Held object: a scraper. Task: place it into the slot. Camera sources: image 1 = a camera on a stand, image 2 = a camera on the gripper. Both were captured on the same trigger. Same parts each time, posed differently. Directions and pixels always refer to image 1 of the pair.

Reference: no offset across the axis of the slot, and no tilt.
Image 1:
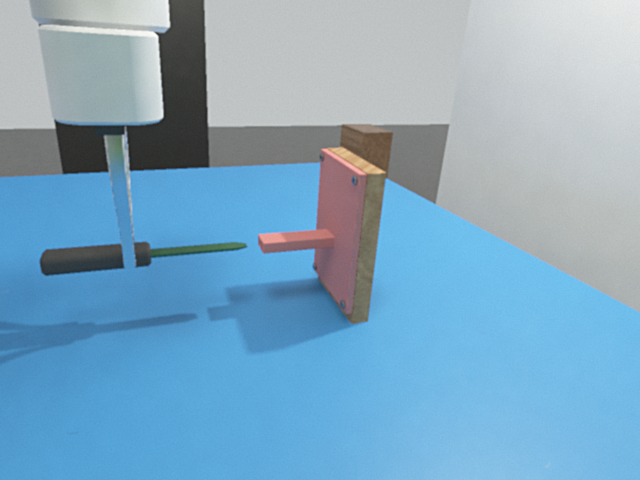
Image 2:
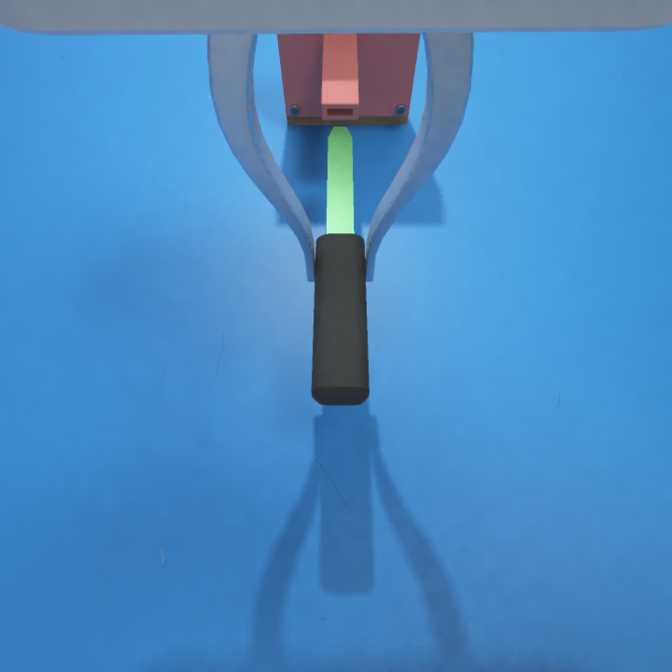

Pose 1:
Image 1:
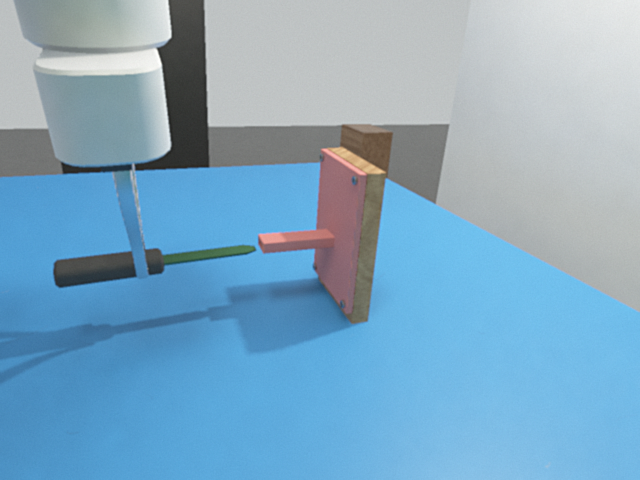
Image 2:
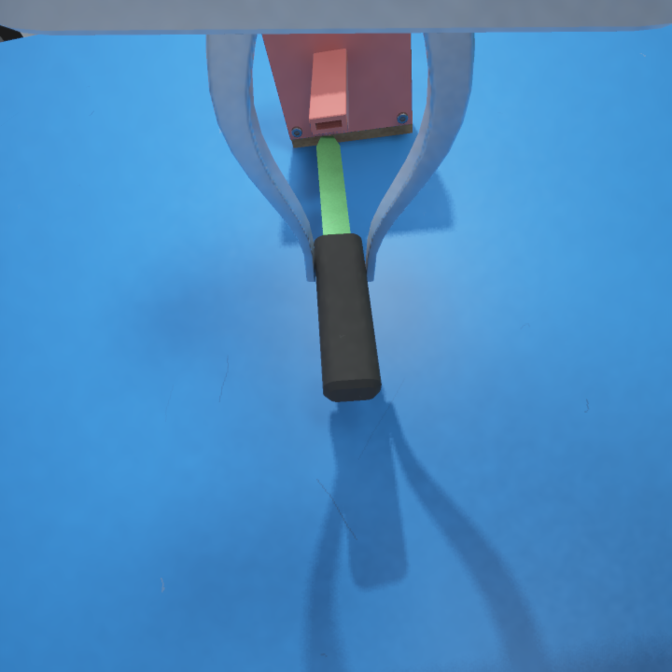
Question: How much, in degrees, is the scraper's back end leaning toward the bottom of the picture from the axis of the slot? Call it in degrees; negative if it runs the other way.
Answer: 2
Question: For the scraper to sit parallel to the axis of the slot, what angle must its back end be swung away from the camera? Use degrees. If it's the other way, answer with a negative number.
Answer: 4
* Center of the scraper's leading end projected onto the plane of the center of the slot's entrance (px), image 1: (260, 247)
